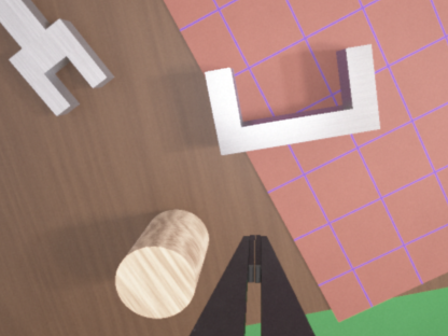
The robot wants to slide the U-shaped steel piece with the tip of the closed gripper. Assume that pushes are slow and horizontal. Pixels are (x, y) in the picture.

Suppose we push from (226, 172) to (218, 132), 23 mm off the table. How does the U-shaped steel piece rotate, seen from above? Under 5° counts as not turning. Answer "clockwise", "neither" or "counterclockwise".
clockwise
